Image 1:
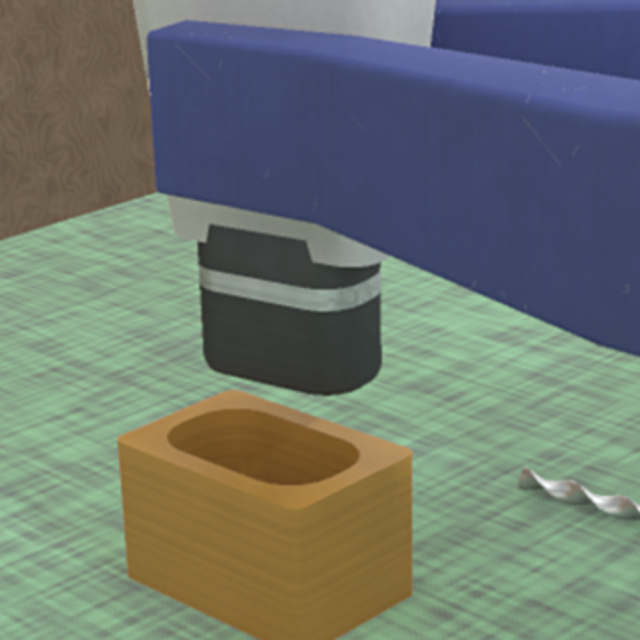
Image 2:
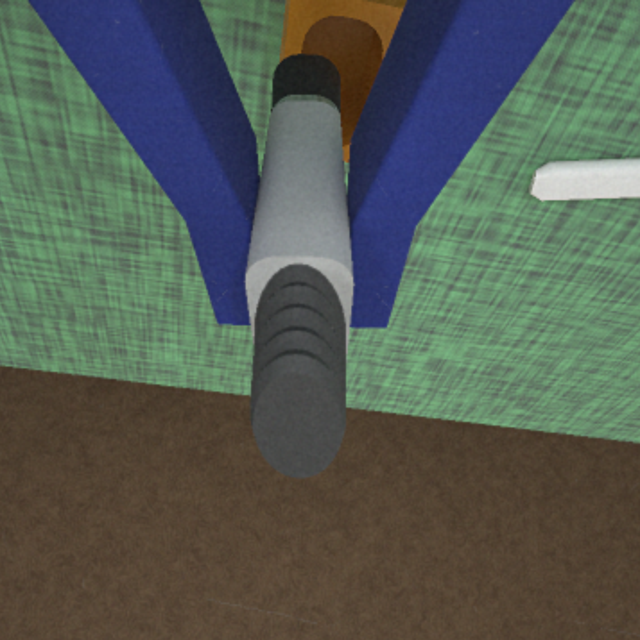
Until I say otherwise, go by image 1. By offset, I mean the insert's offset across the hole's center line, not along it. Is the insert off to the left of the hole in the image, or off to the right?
It's off to the right.

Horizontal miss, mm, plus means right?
4.8 mm

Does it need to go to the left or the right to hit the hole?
left

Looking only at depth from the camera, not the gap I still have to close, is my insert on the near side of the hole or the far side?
It's on the far side.

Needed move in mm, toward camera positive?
4.7 mm

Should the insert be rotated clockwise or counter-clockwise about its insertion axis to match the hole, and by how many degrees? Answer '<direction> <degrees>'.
clockwise 9

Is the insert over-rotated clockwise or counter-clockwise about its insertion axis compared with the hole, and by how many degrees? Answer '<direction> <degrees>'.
counter-clockwise 9
